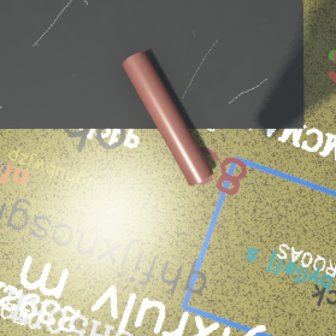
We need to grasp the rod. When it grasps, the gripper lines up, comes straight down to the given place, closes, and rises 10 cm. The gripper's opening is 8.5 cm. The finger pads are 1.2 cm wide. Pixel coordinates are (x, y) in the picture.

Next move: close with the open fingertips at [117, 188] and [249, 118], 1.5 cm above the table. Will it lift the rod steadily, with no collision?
No
